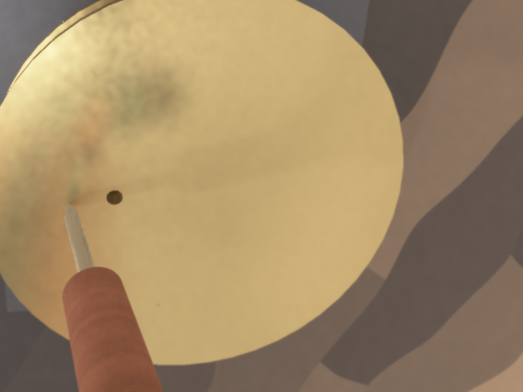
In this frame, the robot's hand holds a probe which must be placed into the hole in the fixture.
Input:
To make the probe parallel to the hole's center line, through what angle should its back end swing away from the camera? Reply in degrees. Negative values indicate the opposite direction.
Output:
-1.0

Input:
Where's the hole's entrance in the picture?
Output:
(114, 197)

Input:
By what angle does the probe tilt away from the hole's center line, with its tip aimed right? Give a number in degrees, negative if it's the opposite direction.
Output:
-8.9

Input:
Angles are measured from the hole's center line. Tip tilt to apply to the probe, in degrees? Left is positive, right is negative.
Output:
-8.9°

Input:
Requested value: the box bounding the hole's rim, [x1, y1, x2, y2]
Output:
[106, 190, 122, 204]

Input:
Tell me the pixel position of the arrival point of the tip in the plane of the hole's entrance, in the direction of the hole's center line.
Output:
(68, 203)

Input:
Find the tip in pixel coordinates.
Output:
(68, 204)

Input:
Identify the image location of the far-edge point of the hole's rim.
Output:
(115, 204)

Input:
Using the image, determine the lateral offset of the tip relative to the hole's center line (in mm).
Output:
12.1
